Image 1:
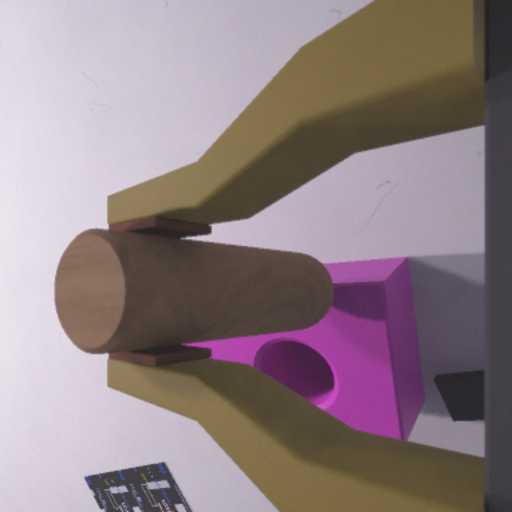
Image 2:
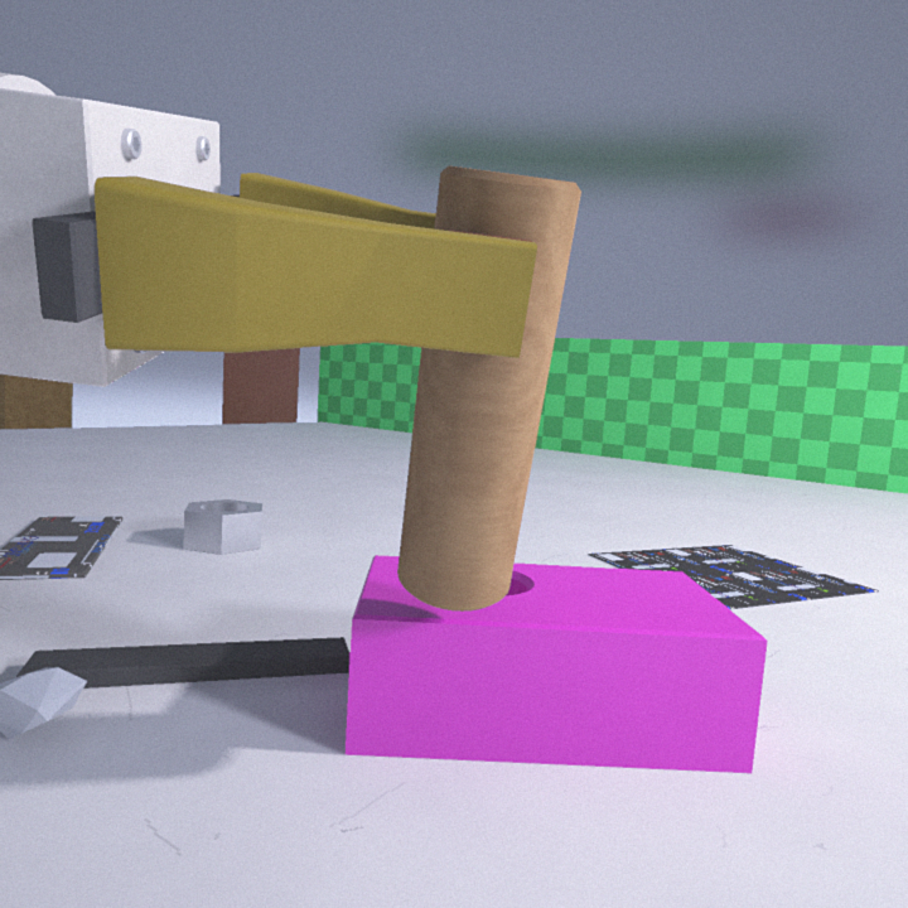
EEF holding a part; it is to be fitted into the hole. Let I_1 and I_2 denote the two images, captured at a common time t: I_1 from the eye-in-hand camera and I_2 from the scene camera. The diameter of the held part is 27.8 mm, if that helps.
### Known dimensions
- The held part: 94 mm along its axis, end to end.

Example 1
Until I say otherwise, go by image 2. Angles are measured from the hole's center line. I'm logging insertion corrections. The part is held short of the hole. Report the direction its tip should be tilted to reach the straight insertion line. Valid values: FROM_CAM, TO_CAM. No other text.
TO_CAM
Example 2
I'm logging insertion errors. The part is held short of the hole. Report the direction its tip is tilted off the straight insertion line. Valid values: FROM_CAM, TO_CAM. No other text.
FROM_CAM
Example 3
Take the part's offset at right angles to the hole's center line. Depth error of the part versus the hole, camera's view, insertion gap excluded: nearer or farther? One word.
nearer
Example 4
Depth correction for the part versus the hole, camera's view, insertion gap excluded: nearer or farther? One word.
farther
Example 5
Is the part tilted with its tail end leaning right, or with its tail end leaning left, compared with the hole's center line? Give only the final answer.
Right
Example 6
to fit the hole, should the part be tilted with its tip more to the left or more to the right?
right
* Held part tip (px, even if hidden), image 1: (293, 291)
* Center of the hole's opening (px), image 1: (293, 375)
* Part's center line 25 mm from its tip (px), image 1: (255, 291)
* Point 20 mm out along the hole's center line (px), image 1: (271, 397)
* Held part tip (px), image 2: (453, 581)
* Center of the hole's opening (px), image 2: (480, 579)
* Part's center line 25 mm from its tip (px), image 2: (466, 490)
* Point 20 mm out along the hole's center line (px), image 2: (484, 514)
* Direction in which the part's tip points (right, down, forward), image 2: [-0.12, 0.92, 0.38]
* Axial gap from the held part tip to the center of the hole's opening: 10.4 mm
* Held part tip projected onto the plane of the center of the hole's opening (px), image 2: (450, 621)
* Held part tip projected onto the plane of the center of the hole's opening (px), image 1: (304, 283)
